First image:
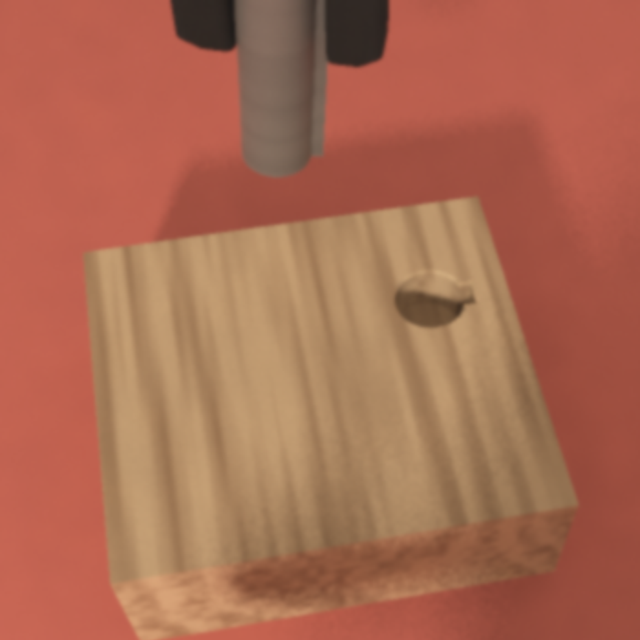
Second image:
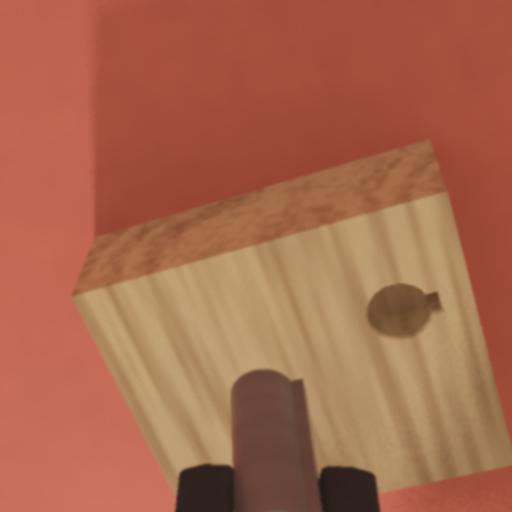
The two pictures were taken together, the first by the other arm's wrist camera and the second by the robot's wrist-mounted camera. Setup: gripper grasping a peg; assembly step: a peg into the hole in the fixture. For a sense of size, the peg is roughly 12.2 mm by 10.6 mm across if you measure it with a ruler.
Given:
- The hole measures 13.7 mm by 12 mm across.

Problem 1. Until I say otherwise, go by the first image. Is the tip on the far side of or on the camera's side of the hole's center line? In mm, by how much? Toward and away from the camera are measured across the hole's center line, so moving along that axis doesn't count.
far side, 5 mm
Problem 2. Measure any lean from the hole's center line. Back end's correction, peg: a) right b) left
b
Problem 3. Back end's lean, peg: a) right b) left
a
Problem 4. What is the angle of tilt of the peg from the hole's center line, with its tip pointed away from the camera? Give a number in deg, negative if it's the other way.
+1
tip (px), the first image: [276, 151]
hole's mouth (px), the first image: [430, 298]
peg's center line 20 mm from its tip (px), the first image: [275, 32]
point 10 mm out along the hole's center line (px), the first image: [433, 257]
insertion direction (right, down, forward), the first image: [0.00, 0.46, 0.89]
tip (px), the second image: [262, 394]
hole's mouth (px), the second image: [399, 311]
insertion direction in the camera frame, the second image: [0.05, -0.53, 0.85]
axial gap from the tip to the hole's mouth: 27 mm
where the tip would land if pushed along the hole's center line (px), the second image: [266, 302]
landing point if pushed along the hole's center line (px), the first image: [288, 276]
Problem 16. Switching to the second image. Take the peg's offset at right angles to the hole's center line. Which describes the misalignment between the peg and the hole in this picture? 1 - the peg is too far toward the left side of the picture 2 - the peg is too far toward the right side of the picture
1
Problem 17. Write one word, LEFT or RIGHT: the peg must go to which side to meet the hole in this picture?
RIGHT
